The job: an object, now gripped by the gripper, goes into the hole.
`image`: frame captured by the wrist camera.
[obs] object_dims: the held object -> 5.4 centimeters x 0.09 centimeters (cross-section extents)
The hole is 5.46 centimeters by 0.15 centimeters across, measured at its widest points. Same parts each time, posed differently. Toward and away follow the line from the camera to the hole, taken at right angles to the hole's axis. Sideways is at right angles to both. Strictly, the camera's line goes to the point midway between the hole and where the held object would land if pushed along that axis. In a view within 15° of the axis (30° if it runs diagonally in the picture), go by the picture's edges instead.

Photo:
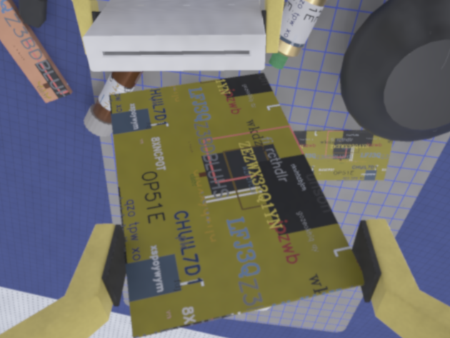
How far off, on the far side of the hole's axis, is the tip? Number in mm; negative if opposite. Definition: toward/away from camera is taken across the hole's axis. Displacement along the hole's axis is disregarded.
2
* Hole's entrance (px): [176, 53]
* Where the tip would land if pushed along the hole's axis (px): [192, 63]

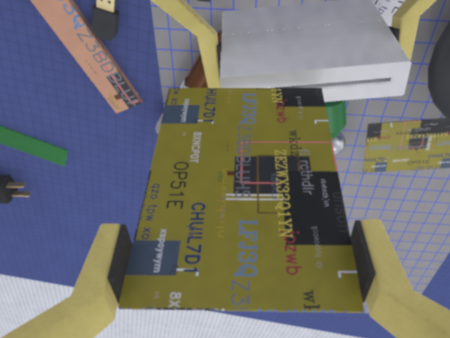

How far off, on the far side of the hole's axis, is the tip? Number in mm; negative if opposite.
-5
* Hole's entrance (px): [313, 86]
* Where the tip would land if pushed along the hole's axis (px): [245, 86]

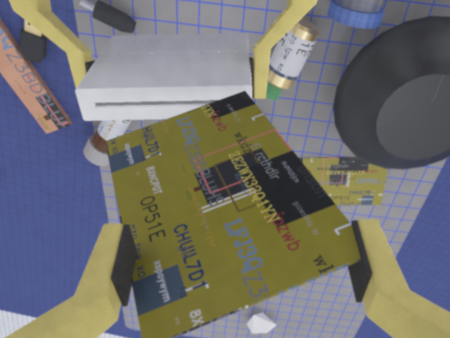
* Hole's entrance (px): [165, 103]
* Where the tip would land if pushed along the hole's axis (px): [179, 103]

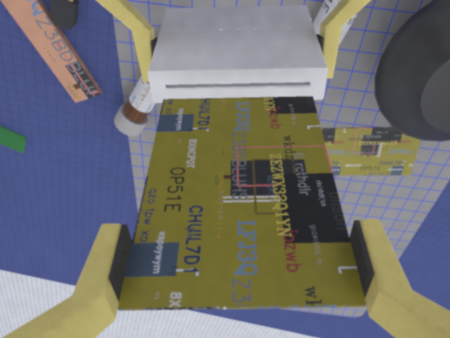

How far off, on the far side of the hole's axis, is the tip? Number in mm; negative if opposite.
0
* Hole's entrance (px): [237, 85]
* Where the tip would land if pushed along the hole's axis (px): [237, 85]

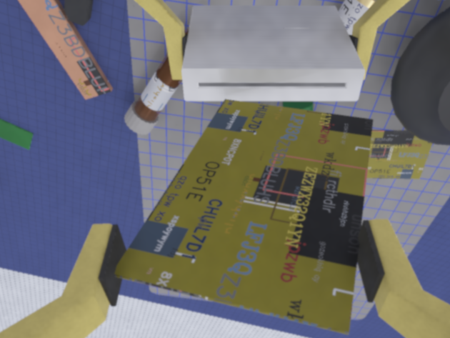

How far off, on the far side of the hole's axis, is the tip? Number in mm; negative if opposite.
6
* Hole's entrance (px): [272, 85]
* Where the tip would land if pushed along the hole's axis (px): [293, 96]

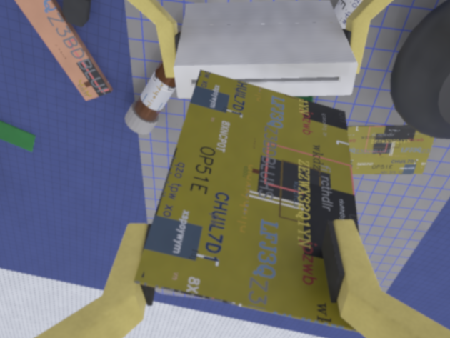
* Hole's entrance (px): [265, 80]
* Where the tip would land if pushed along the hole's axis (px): [272, 80]

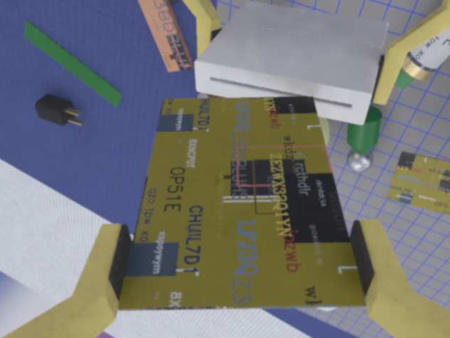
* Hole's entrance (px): [277, 92]
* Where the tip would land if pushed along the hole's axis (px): [246, 85]

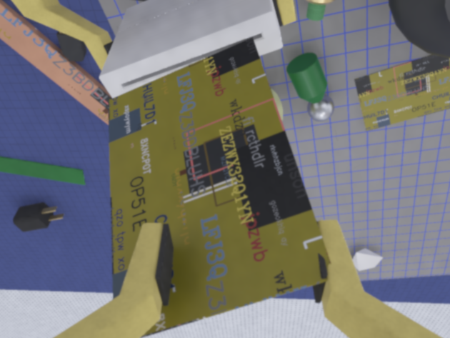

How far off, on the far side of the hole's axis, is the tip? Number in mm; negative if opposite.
-1
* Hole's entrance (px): [188, 62]
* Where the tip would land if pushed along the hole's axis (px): [180, 57]
